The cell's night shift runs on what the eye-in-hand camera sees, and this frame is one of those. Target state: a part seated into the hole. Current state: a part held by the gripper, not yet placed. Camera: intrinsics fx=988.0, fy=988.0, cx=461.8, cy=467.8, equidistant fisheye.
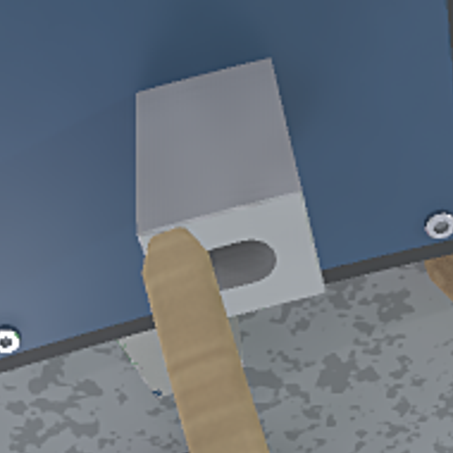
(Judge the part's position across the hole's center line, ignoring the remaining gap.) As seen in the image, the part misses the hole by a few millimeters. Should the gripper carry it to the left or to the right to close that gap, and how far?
To the right, 8.2 mm
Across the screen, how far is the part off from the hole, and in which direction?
8.2 mm to the left
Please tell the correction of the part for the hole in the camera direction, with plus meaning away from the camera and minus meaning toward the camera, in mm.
+15.1 mm
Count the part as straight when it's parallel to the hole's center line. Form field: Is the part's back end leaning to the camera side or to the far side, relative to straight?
The back end leans 17° to the far side.
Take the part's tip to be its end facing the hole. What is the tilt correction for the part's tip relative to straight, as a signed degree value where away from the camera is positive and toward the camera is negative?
+17°
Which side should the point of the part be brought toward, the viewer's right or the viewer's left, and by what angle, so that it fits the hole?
The viewer's right, 8°
